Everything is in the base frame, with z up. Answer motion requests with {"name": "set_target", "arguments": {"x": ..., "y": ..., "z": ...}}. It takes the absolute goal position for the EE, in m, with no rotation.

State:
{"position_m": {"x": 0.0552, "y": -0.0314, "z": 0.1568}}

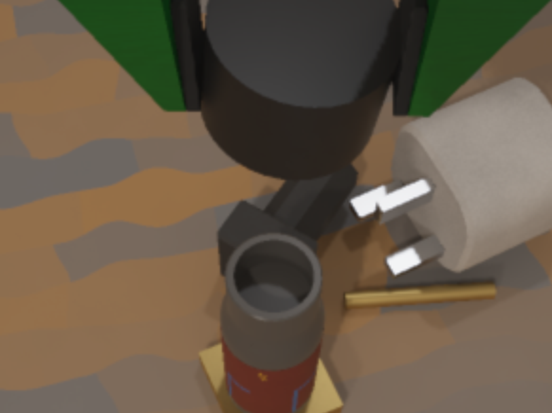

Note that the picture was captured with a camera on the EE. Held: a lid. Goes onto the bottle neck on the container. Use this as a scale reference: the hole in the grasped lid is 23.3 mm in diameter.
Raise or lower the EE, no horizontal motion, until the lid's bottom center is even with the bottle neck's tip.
{"name": "set_target", "arguments": {"x": 0.0552, "y": -0.0314, "z": 0.0826}}
